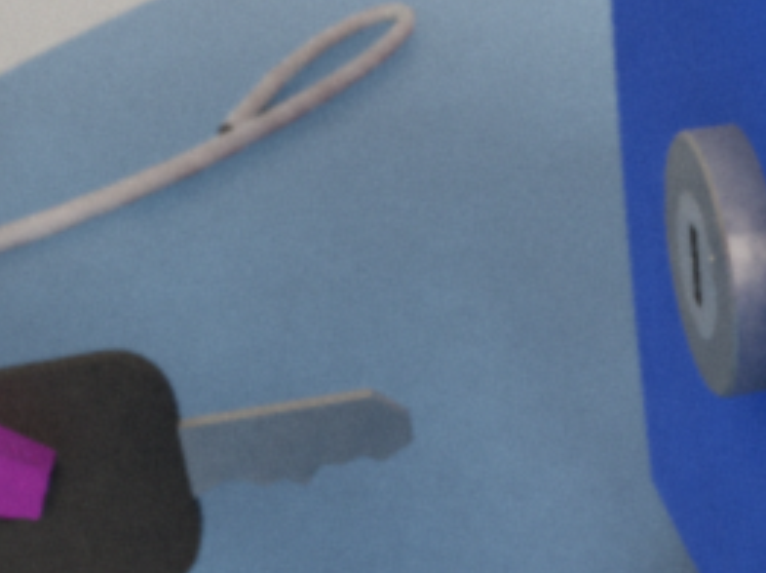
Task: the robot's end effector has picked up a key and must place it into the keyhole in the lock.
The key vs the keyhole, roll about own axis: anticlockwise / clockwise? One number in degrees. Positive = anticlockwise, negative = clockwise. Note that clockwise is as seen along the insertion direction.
6
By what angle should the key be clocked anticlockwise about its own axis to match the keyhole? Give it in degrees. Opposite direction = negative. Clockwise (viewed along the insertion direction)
-6
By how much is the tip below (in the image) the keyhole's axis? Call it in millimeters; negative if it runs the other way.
9.4
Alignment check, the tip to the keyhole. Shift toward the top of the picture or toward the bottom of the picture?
up
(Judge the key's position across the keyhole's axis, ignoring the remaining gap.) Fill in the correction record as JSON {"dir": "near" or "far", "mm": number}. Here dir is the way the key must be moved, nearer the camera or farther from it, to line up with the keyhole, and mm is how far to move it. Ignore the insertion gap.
{"dir": "near", "mm": 4.7}
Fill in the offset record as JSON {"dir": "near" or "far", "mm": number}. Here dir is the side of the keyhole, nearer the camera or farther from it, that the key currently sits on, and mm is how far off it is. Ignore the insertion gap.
{"dir": "far", "mm": 4.7}
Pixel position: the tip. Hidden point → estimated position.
(411, 425)
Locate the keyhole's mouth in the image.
(696, 265)
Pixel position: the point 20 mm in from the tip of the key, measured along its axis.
(194, 461)
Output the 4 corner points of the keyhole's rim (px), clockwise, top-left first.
(689, 220), (697, 230), (702, 311), (695, 299)
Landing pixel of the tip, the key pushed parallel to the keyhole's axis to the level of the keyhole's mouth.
(703, 370)
